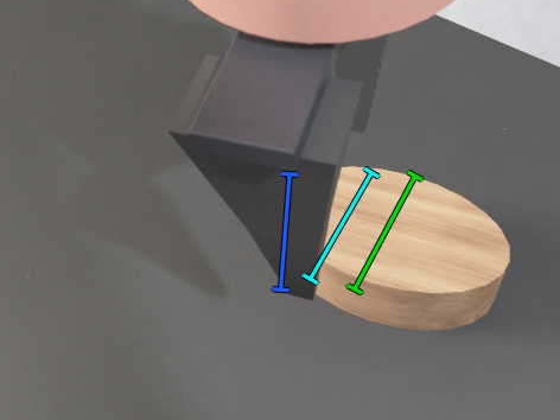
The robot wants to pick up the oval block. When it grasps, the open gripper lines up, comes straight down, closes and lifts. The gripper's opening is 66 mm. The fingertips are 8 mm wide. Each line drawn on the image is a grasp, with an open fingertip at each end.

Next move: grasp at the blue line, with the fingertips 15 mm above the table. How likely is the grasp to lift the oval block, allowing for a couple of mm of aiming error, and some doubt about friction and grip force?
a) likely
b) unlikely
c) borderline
b
